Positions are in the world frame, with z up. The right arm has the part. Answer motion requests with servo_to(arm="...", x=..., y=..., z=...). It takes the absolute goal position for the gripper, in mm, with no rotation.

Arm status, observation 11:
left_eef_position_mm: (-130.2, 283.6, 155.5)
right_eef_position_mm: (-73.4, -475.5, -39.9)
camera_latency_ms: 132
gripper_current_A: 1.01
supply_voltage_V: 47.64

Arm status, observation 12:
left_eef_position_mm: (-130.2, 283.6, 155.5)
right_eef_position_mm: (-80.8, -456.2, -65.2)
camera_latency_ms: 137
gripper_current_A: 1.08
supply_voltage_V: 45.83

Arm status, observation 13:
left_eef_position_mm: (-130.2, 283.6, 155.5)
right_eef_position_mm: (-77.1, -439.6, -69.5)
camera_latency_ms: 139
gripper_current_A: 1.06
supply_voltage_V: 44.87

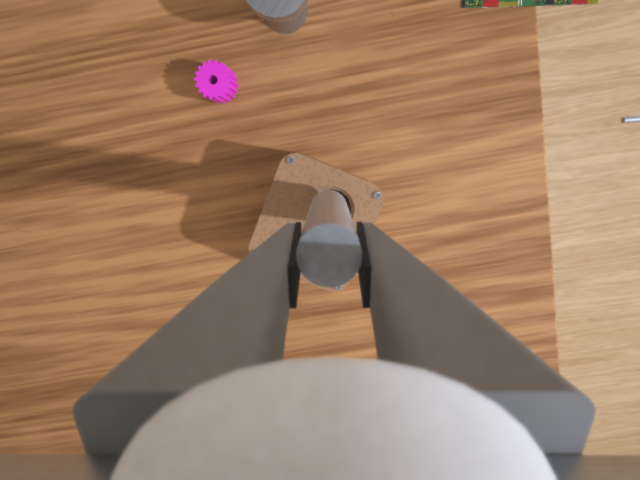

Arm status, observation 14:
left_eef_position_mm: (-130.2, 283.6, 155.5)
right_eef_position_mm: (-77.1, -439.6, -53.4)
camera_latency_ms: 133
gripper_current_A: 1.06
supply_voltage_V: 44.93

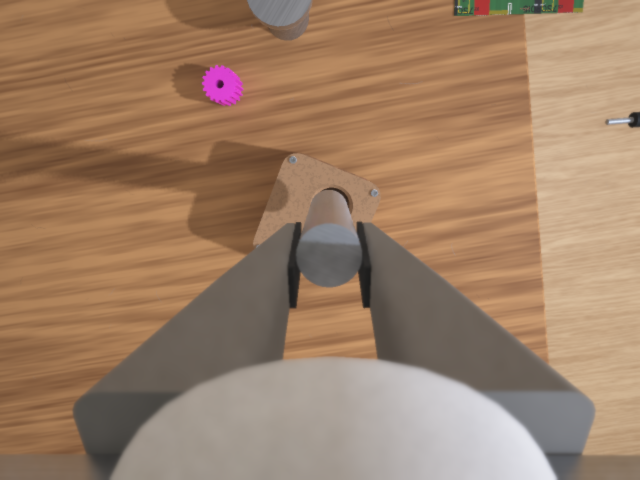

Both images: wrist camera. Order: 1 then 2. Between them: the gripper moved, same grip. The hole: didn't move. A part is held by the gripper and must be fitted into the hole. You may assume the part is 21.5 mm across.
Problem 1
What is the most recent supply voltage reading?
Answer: 44.93 V
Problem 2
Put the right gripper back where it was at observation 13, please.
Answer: servo_to(arm="right", x=-77.1, y=-439.6, z=-69.5)
